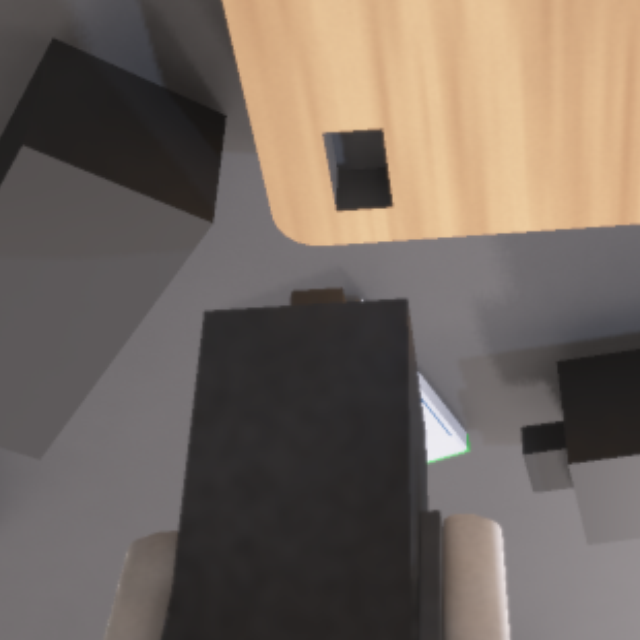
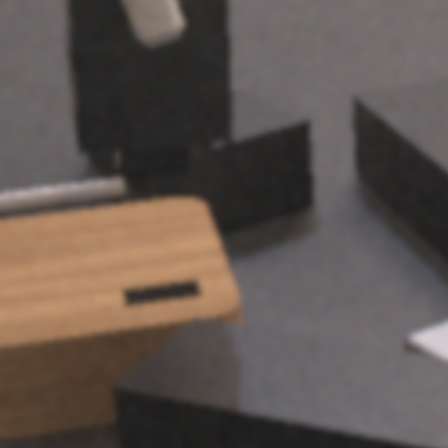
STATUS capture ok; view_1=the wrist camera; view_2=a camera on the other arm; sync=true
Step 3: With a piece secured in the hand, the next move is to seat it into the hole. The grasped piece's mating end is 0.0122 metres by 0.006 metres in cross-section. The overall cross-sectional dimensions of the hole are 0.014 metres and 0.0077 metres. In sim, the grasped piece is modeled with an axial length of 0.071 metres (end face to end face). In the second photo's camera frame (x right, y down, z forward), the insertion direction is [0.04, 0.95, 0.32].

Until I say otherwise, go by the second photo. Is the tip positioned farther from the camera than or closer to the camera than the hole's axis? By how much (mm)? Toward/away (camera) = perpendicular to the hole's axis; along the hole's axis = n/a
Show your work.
The second photo: tip at (152, 170), hole at (162, 292)
The first photo: tip at (324, 320), hole at (358, 171)
Let g be the gap along the axis, d the offset away from the second photo's camera, and s the offset to the right in the second photo
s ≈ 0.3 mm
In the second photo it looks 21.3 mm out along the axis: 0.91 g + 0.42 d = 21.3
In the first photo it looks -3.7 mm across the axis (right is positive): 1.0 d + 0.06 s = -3.7
Solving: g = 25.1 mm, d = -3.7 mm
Final answer: Closer, 3.7 mm
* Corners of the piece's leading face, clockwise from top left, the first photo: (292, 290), (342, 287), (354, 349), (307, 352)
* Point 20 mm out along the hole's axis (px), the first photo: (356, 284)
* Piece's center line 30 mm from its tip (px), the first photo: (315, 549)
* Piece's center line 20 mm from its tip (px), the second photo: (147, 62)
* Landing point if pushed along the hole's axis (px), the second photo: (164, 301)
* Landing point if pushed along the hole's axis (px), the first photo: (330, 173)
